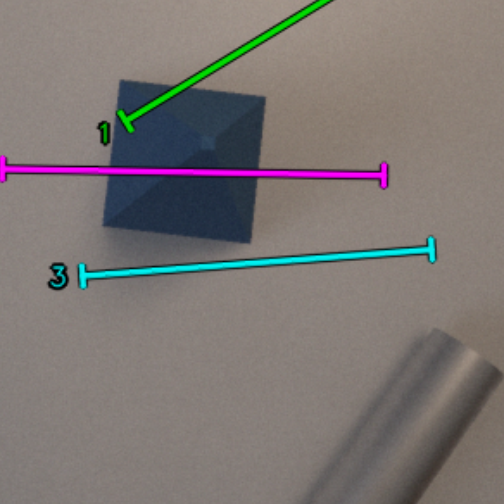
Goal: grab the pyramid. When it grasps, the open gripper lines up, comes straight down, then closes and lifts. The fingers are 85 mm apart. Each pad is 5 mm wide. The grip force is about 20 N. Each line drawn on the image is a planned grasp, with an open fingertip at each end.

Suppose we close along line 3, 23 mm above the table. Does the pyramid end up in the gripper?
No.
